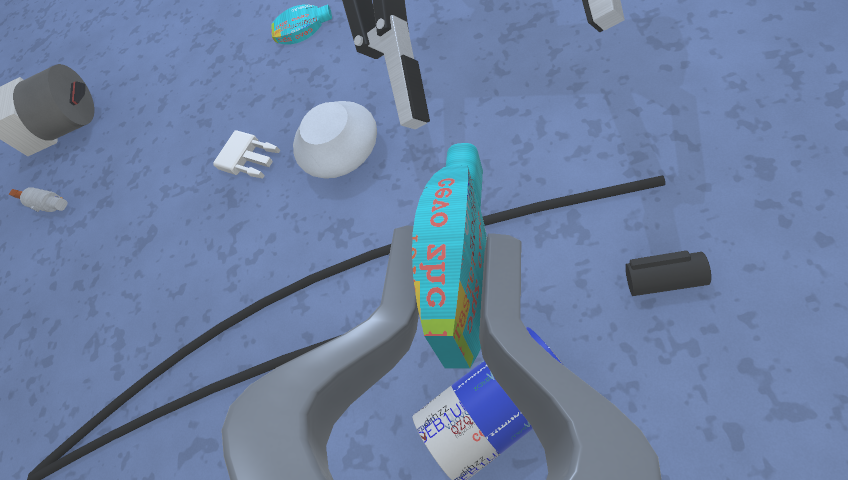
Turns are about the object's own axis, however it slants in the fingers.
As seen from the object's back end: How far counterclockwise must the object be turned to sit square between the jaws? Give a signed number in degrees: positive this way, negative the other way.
-15.3
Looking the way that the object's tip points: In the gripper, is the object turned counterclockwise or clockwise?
Counterclockwise
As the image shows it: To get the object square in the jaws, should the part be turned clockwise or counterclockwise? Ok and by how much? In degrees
15.3 deg clockwise
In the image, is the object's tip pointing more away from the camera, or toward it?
Away
